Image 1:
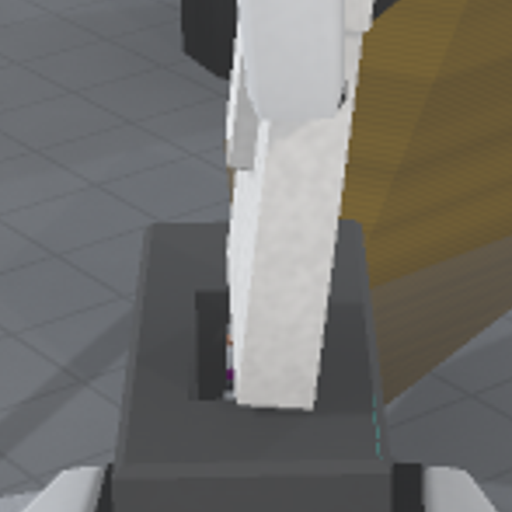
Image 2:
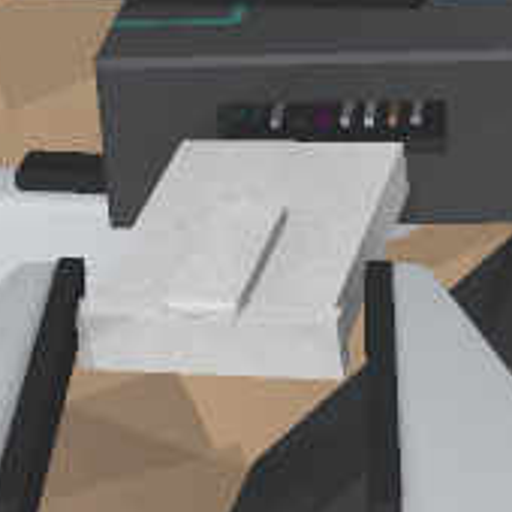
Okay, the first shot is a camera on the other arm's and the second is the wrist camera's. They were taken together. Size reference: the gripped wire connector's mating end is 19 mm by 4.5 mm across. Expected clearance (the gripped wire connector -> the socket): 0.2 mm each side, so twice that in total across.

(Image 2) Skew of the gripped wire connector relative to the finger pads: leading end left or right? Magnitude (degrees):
right, 13 degrees

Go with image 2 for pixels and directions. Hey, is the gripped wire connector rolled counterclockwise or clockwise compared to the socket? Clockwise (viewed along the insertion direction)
counterclockwise

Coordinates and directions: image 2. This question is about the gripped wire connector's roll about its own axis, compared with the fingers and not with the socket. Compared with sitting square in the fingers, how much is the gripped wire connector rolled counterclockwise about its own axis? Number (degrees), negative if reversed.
7

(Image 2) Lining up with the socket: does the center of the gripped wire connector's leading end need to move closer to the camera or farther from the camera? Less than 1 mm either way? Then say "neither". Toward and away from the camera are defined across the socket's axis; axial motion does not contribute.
closer

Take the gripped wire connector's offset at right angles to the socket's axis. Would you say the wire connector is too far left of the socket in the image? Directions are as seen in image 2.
Yes

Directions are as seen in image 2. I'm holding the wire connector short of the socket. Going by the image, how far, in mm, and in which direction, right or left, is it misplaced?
2.2 mm, left

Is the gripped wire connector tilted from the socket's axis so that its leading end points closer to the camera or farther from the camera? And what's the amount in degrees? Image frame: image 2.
closer, 9 degrees
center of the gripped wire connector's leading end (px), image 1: (267,330)
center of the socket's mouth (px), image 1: (231,342)
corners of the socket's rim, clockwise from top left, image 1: (195,291), (269,290), (271,398), (188,400)
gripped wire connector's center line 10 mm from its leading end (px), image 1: (285,185)
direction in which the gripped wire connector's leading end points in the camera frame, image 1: [-0.13, 0.90, 0.42]
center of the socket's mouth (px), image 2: (331,129)
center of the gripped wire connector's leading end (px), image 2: (296,163)
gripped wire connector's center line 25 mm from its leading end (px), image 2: (212,333)
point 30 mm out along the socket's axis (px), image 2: (294,291)
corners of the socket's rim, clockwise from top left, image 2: (215,103), (446,99), (448,154), (219,157)
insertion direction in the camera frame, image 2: [0.08, -0.35, 0.93]
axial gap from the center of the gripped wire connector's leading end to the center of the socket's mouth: 1.8 mm
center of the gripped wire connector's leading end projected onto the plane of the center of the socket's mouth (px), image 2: (298,154)
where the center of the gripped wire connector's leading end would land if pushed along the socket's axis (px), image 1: (267,358)

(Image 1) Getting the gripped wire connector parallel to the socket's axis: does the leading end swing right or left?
right
